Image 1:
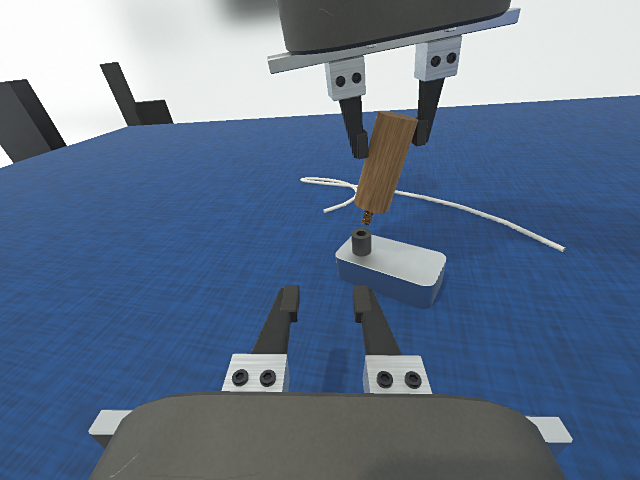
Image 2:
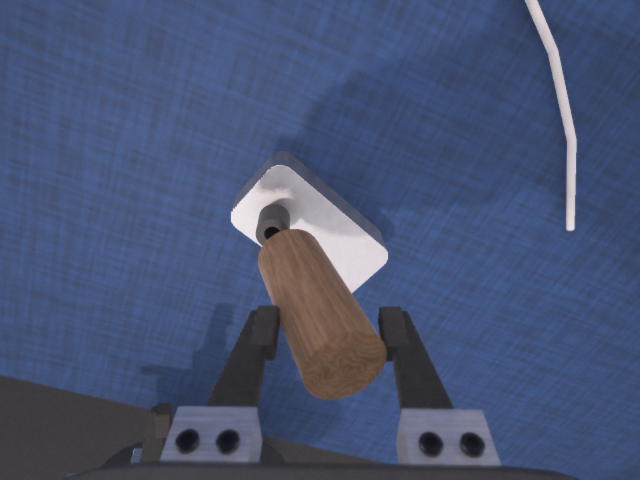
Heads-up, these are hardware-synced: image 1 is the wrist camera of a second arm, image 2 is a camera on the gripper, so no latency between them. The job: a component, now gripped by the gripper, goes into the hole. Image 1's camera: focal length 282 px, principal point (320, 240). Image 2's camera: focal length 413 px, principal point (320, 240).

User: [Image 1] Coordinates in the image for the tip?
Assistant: (365, 223)
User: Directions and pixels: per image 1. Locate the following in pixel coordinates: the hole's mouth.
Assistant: (361, 233)
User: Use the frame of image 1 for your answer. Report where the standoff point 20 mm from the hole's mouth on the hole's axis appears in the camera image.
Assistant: (360, 207)
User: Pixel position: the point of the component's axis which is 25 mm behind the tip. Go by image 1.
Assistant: (375, 189)
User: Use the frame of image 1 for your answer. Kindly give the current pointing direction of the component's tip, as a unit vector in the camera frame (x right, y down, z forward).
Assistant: [-0.17, 0.83, 0.53]
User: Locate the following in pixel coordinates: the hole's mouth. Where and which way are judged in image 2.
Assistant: (272, 234)
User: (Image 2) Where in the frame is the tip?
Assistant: (280, 239)
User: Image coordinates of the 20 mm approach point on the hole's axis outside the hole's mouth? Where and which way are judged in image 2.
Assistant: (269, 259)
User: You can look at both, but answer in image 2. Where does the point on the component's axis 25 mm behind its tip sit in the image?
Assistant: (298, 273)
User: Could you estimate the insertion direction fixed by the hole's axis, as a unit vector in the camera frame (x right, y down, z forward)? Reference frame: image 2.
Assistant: [-0.04, -0.48, 0.88]
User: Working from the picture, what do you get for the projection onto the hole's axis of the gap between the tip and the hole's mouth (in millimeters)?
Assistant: 7.0
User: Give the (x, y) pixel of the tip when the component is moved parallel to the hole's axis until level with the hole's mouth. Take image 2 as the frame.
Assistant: (281, 231)
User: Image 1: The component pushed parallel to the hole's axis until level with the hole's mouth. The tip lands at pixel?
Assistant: (365, 231)
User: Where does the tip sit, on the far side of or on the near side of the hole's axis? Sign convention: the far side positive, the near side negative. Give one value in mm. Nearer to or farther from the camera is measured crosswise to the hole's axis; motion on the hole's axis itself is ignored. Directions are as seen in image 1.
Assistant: 2.1
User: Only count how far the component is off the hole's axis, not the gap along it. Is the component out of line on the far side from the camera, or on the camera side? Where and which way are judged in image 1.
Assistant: On the far side from the camera, 2.1 mm.
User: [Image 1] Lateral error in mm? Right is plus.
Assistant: 3.2 mm
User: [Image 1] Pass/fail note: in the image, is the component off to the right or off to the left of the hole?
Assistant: Off to the right
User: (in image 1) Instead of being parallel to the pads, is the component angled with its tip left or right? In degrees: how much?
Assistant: 20 deg left
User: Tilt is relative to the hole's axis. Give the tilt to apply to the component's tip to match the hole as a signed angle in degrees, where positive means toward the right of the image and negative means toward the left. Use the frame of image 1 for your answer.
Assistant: +16°
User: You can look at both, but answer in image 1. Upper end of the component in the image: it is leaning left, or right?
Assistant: right
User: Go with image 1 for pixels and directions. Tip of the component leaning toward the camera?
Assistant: Yes
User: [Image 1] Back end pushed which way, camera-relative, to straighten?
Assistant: Toward the camera.
